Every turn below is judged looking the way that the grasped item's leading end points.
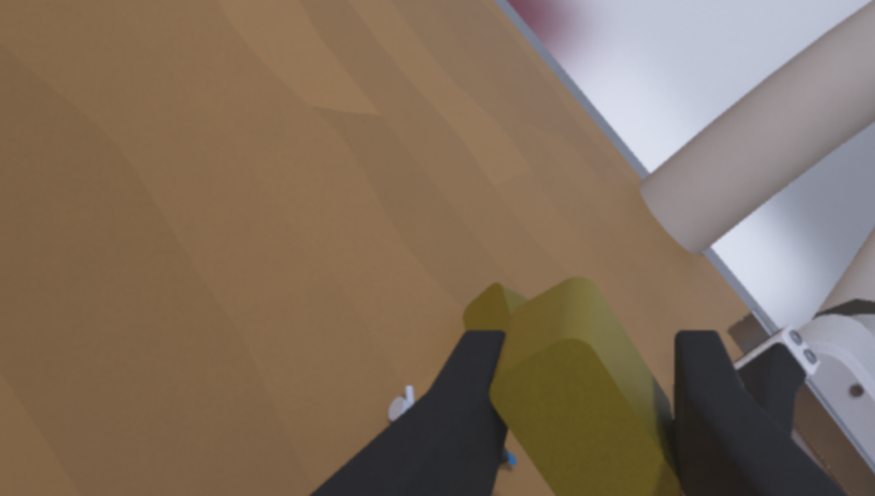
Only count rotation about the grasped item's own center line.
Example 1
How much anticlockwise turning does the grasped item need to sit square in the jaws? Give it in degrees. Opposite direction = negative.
-31
